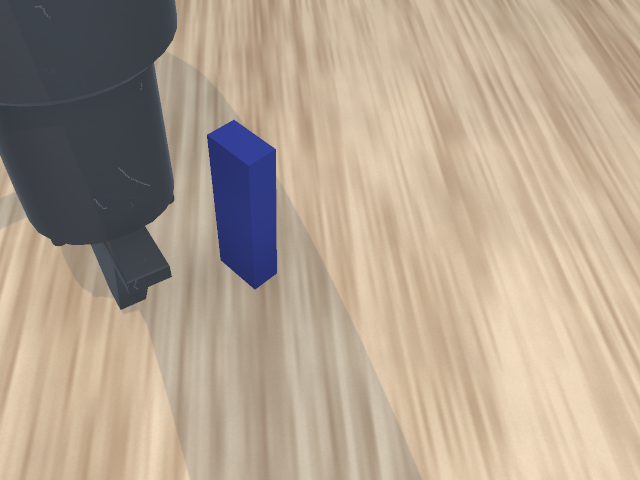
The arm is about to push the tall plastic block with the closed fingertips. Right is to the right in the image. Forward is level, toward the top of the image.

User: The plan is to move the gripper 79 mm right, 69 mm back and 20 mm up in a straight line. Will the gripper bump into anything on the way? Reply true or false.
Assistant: false
